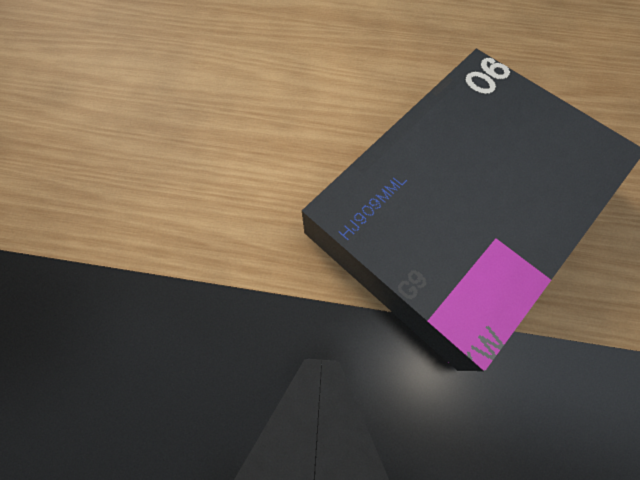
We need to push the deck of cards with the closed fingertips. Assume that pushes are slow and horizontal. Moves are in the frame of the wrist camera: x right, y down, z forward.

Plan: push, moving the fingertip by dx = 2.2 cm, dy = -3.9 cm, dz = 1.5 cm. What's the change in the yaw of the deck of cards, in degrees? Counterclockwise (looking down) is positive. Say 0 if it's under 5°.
-7

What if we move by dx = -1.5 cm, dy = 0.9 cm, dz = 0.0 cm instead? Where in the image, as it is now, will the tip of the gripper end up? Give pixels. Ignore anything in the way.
(269, 399)
